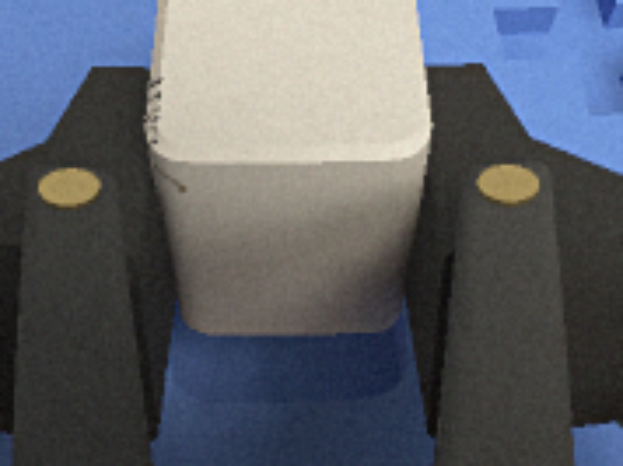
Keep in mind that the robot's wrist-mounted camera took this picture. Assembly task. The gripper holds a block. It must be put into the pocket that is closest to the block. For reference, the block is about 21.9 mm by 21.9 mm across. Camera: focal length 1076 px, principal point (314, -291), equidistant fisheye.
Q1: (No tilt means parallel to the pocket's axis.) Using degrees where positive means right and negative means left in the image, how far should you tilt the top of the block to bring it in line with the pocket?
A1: 5°
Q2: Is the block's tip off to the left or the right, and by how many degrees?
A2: The right, 5°
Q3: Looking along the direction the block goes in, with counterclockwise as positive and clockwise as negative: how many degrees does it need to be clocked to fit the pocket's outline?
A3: 3°
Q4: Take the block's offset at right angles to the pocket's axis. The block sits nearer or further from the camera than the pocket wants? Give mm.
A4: Further, 2.0 mm.
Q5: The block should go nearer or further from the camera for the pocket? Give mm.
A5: Nearer, 2.0 mm.
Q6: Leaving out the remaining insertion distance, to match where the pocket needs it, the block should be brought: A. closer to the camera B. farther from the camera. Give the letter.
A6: A
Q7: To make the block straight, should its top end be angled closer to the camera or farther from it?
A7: It should be angled closer to the camera.
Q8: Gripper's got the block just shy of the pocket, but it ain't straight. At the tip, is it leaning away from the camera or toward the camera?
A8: Toward
